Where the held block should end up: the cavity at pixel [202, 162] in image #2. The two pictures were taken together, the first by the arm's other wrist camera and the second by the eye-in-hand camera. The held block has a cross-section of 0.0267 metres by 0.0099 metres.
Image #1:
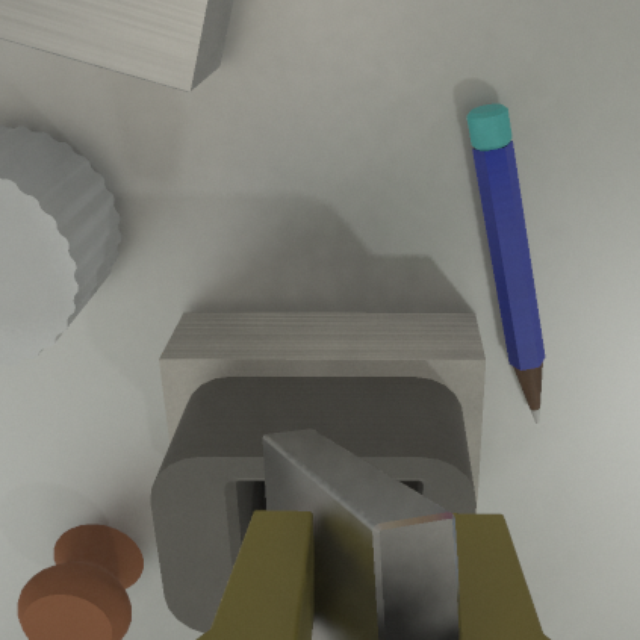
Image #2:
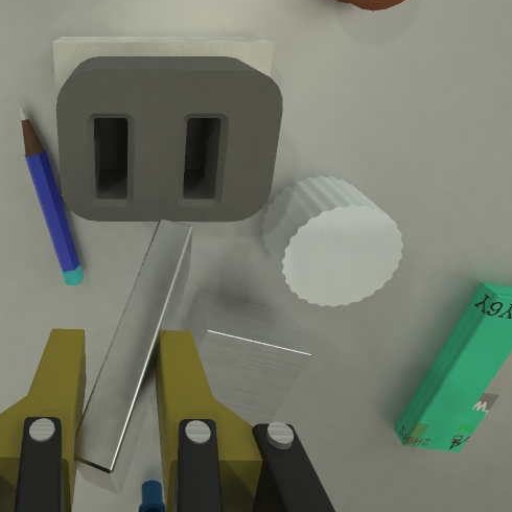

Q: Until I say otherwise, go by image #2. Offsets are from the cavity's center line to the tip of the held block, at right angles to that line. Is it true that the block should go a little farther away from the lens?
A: No
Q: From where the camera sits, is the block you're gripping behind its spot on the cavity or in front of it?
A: Behind
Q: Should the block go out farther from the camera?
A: No
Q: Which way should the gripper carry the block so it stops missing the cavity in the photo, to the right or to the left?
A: It should carry it to the right.
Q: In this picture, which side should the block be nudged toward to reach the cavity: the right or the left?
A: It should be nudged toward the right.
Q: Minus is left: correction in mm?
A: 15.4 mm
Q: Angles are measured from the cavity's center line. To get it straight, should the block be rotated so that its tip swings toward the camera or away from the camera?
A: Away from the camera
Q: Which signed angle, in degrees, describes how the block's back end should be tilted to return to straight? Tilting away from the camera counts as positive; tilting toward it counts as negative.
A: -18°
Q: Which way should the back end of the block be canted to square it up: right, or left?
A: It should be canted right.
